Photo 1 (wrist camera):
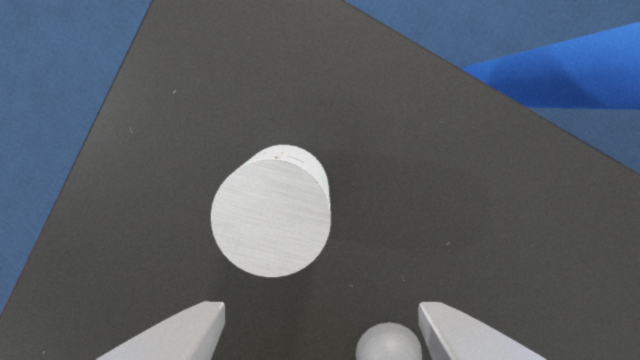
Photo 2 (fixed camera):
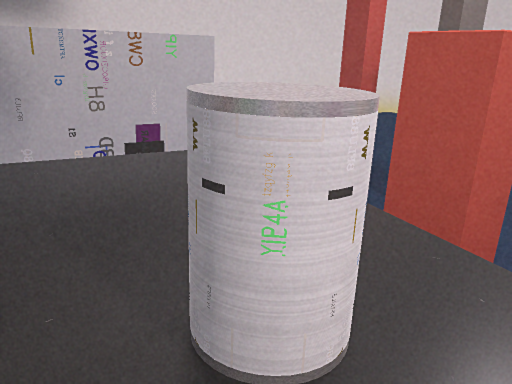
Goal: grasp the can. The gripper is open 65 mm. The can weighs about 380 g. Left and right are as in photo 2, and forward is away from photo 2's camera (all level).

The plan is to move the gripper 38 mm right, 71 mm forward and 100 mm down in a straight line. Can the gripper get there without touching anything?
Yes.
